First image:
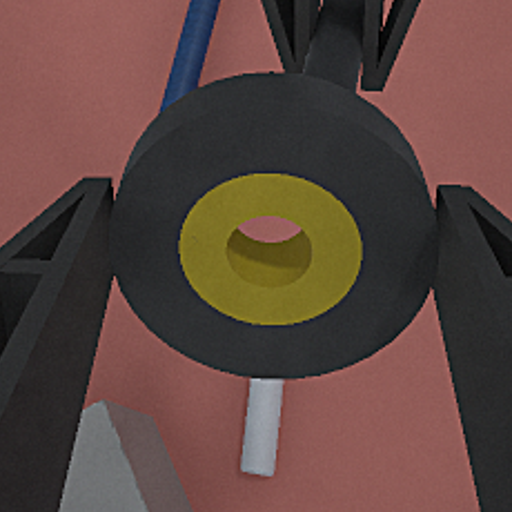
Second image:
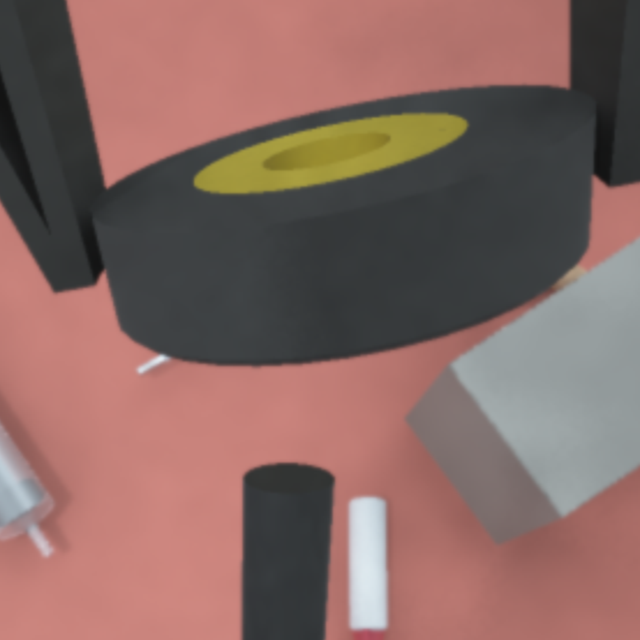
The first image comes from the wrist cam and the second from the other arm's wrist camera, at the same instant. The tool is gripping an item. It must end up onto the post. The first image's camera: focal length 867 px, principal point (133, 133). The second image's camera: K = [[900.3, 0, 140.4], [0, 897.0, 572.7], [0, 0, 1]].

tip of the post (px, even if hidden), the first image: (316, 133)
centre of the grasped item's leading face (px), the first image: (269, 209)
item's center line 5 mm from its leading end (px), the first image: (269, 230)
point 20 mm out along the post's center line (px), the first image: (295, 227)
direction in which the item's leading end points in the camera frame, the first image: [0.15, -0.44, 0.89]
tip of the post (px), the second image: (288, 477)
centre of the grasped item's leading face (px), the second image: (338, 275)
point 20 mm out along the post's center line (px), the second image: (296, 250)
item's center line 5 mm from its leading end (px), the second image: (331, 213)
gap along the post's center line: 18.1 mm
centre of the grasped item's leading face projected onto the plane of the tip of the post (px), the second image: (326, 481)
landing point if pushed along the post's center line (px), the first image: (292, 126)
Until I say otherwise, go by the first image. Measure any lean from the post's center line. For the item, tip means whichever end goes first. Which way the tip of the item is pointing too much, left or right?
It points too much to the left.
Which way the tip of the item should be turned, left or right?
It should be turned to the right.
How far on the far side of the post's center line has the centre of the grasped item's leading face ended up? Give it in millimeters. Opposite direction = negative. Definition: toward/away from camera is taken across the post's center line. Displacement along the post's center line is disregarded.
-0.2
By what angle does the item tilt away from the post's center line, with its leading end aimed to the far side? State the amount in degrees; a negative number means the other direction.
11
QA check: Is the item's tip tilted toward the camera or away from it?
The tip is tilted 11° away from the camera.
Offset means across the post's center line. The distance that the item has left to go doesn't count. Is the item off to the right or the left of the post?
It's off to the left.
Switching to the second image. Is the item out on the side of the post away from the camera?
No
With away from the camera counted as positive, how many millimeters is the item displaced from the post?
-0.7 mm
